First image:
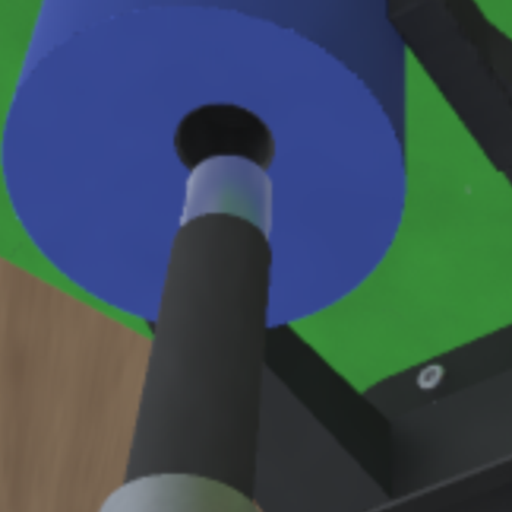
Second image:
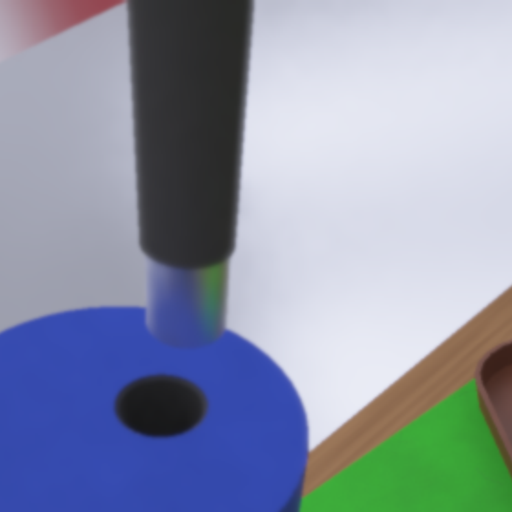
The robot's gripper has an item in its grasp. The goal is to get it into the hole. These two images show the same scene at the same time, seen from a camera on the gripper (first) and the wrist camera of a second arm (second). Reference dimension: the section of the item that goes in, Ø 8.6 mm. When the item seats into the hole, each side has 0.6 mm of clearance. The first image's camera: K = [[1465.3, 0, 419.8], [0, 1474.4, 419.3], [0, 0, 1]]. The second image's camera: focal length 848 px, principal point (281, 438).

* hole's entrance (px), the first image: (224, 145)
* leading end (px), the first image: (230, 188)
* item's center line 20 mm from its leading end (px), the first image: (212, 320)
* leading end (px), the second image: (186, 325)
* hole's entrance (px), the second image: (161, 404)
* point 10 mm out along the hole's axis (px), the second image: (159, 337)
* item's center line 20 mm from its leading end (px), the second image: (189, 149)
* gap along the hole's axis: 10.8 mm
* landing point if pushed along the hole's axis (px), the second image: (186, 398)
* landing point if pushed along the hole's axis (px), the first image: (239, 125)
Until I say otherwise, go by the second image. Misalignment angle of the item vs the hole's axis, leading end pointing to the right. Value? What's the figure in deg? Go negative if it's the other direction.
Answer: -1
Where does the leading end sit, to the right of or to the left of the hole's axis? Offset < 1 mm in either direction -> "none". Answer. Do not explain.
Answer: right
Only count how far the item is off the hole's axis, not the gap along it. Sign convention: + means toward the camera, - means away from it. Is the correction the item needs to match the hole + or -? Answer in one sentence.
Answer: The correction is +.
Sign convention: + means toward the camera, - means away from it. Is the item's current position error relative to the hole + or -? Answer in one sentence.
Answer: The error is -.
